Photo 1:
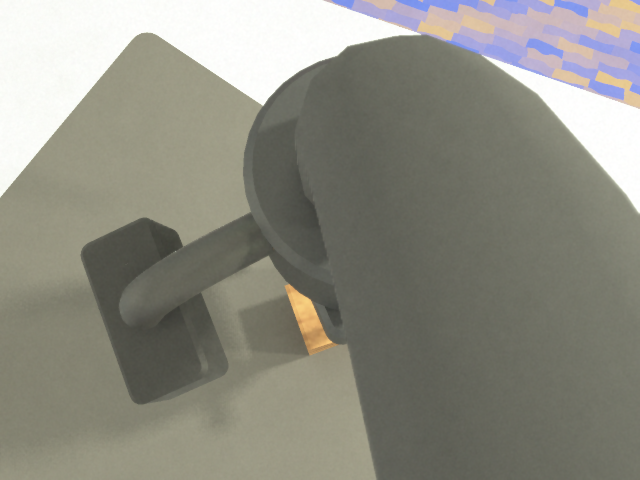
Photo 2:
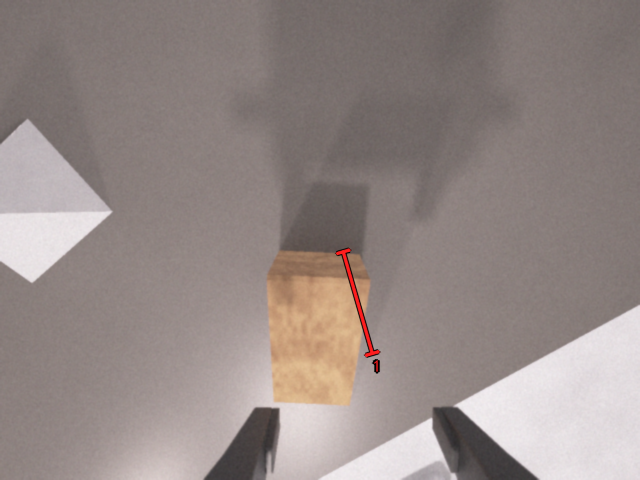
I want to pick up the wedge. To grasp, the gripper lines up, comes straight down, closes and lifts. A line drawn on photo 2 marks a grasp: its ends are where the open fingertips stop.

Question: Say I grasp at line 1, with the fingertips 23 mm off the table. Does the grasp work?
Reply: No.
